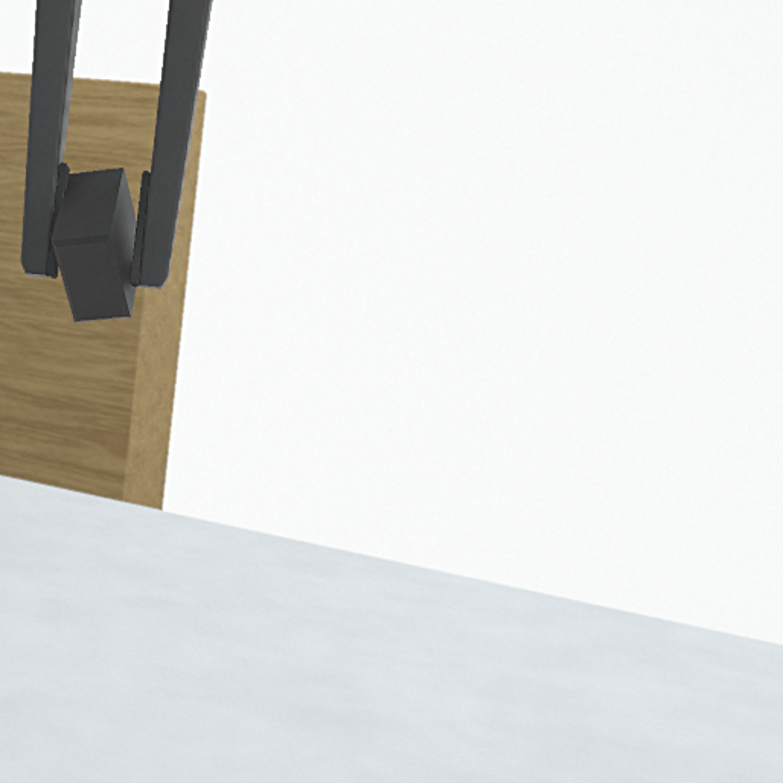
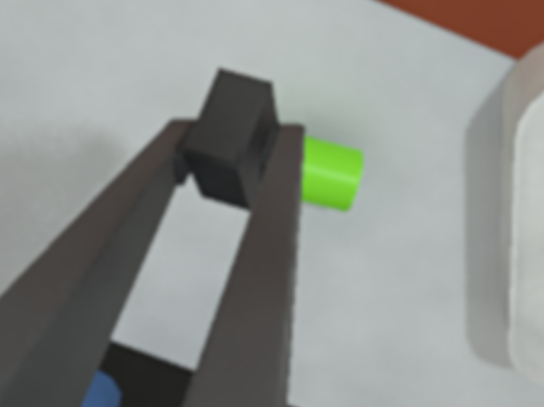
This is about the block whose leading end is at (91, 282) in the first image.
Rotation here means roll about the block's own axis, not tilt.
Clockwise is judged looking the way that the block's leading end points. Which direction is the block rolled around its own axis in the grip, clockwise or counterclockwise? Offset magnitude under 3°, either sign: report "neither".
clockwise

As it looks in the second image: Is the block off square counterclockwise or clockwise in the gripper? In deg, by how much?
clockwise, 14.4°
